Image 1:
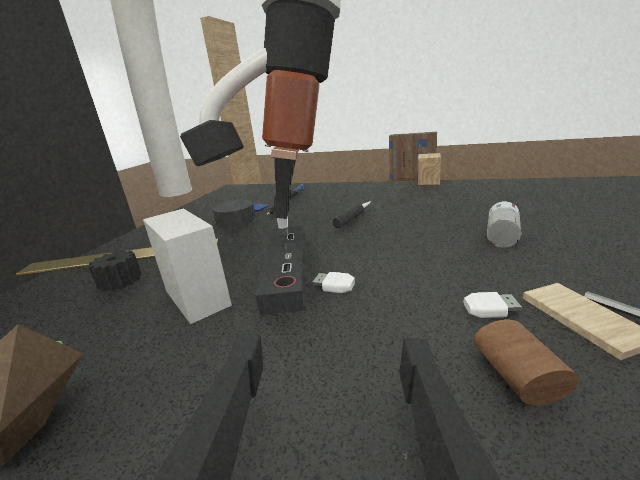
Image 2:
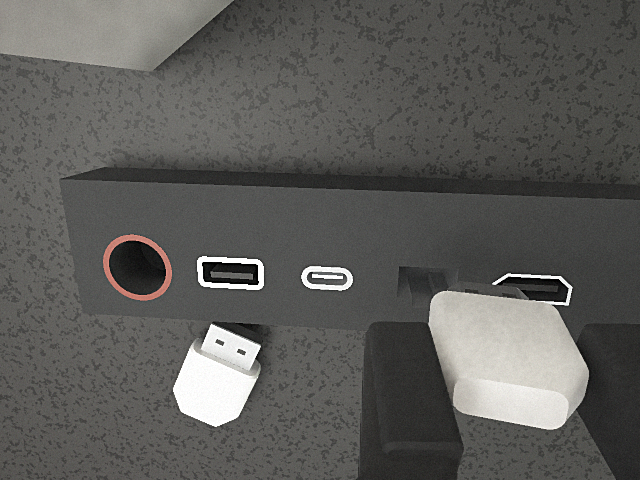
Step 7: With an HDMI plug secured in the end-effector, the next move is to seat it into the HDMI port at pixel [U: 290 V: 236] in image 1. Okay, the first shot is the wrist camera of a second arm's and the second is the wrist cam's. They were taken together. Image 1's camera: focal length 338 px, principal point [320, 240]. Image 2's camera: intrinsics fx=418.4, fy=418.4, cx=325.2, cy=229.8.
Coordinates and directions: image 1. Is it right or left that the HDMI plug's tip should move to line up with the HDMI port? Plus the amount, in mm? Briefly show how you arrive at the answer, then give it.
Tip at [285, 231], HDMI port at [290, 236]
Gap along the axis ≈ 10.2 mm
Pushed straight in, it lands at [286, 241]
Its miss has a component of 4.6 px left
Scale that way ≈ 1.07 px/mm
Offset = 4.6 / 1.07 = 4.3 mm
Answer: Right, 4.3 mm
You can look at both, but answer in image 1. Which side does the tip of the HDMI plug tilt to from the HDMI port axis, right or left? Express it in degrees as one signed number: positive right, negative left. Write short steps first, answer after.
Tip at [285, 231]
10 mm back along its center line: [283, 222]
If it were straight, that would be at [283, 221]
The difference has a component of 0.3 px left
At about 1.12 px/mm, that's 0.3 / 1.12 = 0.3 mm
Its tail end leans asin(0.3 / 10) = 2° that way, so its tip points right
Answer: +2
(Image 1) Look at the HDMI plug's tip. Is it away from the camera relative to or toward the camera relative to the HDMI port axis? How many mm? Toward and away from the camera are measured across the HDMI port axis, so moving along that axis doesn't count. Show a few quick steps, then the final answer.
Image 1: tip at [285, 231], HDMI port at [290, 236]
Image 2: tip at [486, 294], HDMI port at [531, 289]
Let g be the gap along the axis, d the offset away from image 1's camera, and s the offset to the right in image 1
s ≈ -4.3 mm
In image 1 it looks 5.0 mm out along the axis: 0.93 g + 0.37 d = 5.0
In image 2 it looks -6.7 mm across the axis (right is positive): 0.79 d - 0.61 s = -6.7
Solving: g = 10.1 mm, d = -11.8 mm
Answer: Toward, 11.8 mm
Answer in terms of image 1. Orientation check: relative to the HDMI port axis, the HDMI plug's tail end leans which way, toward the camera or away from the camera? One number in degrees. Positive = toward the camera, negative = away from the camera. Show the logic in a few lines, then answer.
If it were straight, the HDMI plug would be seen about 69° from end-on
It's seen about 59° from end-on
Its tail end leans 69 - 59 = 10° toward the camera, so its tip points away from the camera
Answer: +10
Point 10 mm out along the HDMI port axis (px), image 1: [289, 226]
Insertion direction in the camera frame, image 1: [0.10, 0.91, 0.39]
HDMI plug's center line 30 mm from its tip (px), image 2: [508, 401]
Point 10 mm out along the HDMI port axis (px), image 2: [551, 312]
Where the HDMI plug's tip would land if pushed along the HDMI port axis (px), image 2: [473, 272]
